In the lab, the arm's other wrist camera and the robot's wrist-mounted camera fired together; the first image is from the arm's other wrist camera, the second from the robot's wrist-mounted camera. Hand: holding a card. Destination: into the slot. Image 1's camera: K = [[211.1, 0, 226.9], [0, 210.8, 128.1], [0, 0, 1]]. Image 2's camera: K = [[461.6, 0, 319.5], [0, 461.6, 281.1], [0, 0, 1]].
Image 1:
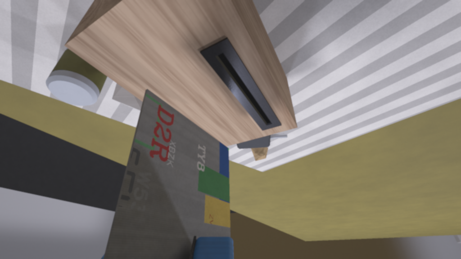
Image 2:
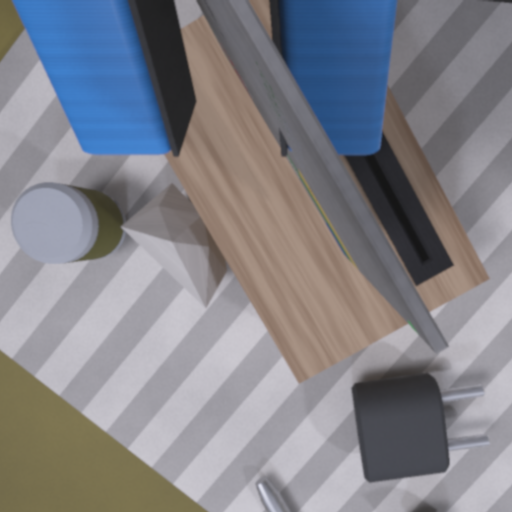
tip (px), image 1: [196, 124]
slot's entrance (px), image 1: [249, 96]
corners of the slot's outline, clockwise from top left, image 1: [218, 57], [222, 55], [270, 123], [267, 124]
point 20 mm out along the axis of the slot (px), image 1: [251, 131]
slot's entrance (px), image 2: [380, 173]
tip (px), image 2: [287, 156]
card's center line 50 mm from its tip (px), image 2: [265, 101]
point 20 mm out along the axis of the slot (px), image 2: [391, 162]
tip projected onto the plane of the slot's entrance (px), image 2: [291, 166]
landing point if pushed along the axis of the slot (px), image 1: [199, 94]
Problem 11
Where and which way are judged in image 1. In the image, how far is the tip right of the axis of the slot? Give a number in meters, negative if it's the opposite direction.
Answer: -0.024
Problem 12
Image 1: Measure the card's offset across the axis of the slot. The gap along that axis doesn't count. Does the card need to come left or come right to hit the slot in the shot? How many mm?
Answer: Right, 24 mm
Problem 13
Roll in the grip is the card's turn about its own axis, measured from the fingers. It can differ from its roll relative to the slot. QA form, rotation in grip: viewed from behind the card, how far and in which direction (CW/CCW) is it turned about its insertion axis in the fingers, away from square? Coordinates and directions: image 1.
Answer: 31° CCW
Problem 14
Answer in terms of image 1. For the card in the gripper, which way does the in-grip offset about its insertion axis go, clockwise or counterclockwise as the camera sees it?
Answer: counterclockwise
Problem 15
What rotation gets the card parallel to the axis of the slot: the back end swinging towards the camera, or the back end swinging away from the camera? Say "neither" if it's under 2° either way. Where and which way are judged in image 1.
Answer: neither
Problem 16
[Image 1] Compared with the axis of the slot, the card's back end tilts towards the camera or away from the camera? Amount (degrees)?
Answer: away, 1°
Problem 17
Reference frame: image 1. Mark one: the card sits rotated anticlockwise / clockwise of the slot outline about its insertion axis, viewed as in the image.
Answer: anticlockwise
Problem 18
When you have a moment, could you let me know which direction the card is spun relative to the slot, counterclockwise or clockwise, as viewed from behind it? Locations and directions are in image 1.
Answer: Counterclockwise
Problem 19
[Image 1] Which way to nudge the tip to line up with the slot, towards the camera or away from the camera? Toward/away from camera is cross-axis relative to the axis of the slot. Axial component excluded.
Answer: away
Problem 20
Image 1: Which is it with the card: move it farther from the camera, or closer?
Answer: Move it farther from the camera, 1 mm.
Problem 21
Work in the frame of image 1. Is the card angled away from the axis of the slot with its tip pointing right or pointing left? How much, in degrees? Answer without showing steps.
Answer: left, 1°
